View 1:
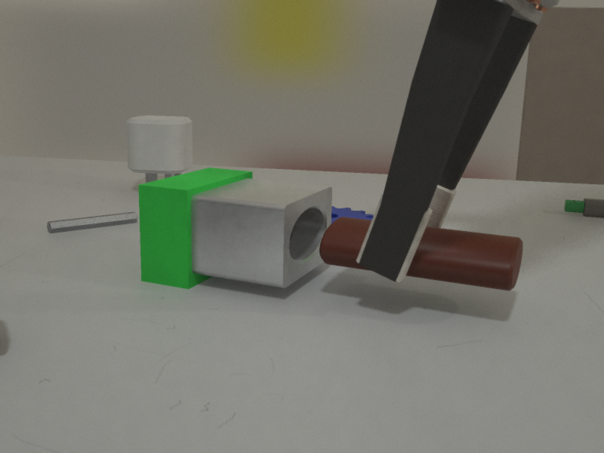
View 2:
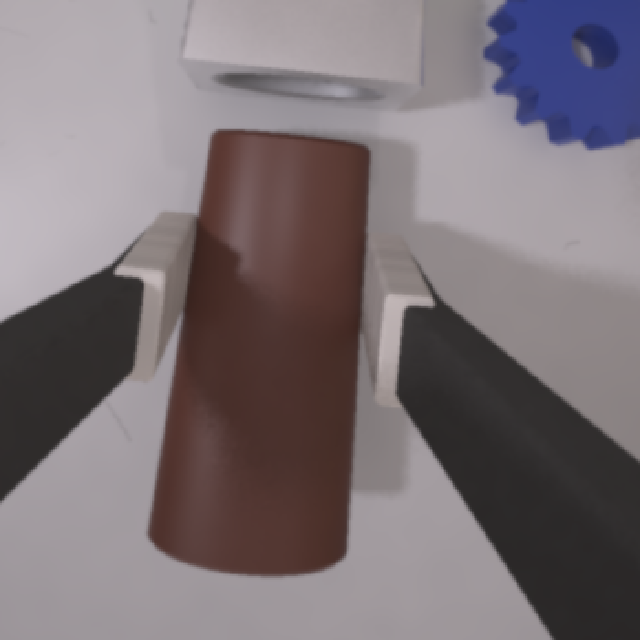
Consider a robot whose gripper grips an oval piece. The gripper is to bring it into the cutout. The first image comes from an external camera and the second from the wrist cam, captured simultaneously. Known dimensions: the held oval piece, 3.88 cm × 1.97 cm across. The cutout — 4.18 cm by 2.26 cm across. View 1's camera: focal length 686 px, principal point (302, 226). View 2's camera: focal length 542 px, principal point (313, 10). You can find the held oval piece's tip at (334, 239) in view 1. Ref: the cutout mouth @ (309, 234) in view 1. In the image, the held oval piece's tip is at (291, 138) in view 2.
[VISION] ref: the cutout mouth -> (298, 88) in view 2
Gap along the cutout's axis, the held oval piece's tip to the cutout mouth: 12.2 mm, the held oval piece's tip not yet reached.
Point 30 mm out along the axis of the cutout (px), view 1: (373, 242)
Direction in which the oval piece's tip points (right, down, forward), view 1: [-0.92, -0.12, 0.38]
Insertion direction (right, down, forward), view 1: [-0.92, -0.11, 0.38]
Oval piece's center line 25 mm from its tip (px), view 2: (279, 250)
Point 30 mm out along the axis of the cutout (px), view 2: (283, 216)
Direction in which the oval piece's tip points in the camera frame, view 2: [0.10, -0.93, 0.34]
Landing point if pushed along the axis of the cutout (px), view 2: (297, 88)
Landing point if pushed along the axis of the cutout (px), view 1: (309, 236)
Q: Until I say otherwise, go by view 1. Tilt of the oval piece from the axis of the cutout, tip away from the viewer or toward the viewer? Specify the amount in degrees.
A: 0 degrees
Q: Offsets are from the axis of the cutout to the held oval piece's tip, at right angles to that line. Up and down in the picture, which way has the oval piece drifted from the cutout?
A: Down
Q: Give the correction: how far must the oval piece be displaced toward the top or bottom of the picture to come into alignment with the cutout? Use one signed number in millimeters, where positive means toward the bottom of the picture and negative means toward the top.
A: -1.0 mm
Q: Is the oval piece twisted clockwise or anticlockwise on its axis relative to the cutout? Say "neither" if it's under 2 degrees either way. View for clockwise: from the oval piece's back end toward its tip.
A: neither
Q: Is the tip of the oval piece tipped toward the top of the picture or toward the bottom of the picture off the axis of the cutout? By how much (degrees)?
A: 0 degrees
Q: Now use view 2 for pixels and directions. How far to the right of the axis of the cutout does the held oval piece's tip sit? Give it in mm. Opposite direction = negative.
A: -0.2
